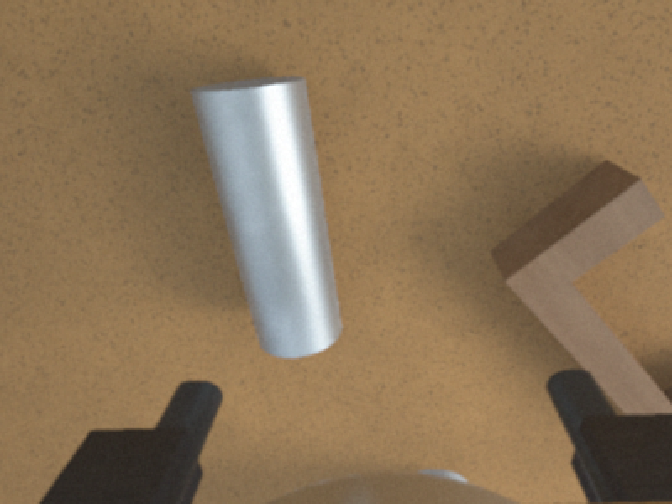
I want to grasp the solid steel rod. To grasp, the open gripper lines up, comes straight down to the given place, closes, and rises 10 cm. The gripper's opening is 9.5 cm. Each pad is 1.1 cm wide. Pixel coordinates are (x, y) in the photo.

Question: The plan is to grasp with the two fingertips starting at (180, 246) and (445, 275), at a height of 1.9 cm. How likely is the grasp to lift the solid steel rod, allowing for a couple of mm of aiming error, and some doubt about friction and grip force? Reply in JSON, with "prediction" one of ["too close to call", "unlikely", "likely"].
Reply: {"prediction": "too close to call"}
